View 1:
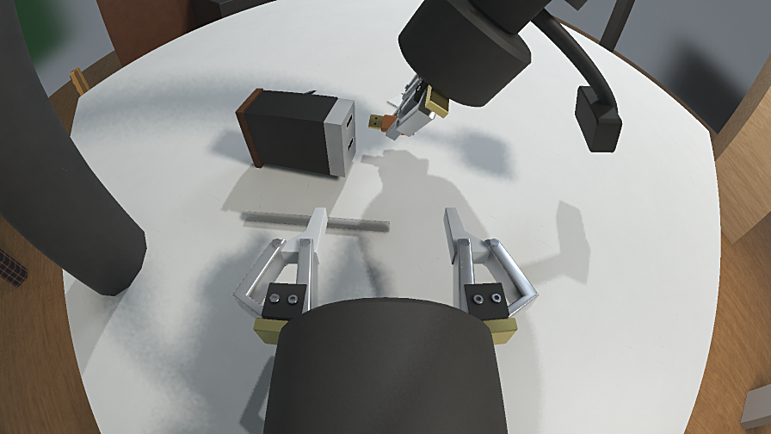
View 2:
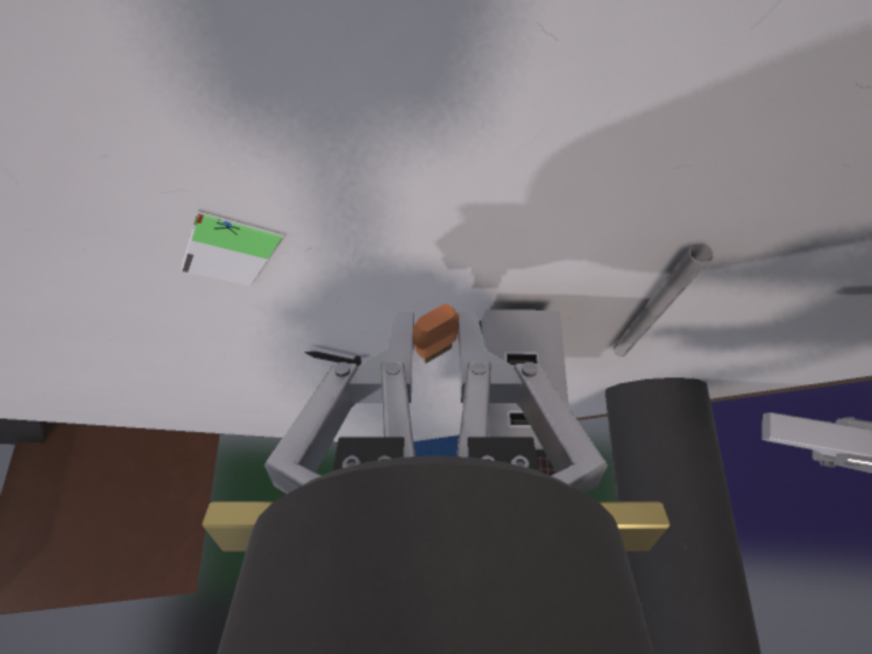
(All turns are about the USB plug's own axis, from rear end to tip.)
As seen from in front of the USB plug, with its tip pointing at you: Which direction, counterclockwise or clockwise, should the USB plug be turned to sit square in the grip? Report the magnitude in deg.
Counterclockwise, 31°
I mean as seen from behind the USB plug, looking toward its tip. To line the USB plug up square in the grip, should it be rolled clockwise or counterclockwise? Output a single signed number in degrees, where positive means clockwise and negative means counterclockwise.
31
